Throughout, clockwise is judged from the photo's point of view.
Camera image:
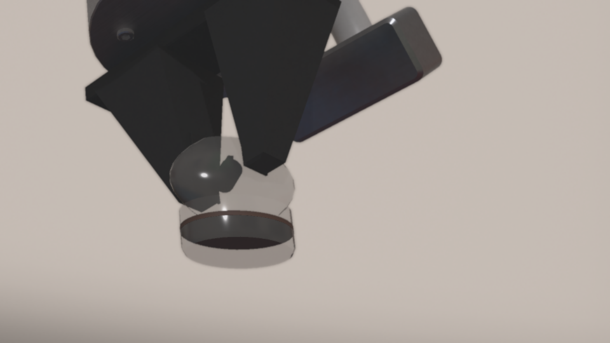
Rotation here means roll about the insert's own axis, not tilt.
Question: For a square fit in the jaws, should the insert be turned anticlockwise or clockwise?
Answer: Clockwise
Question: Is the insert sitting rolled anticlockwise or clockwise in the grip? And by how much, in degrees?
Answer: Anticlockwise, 29 degrees
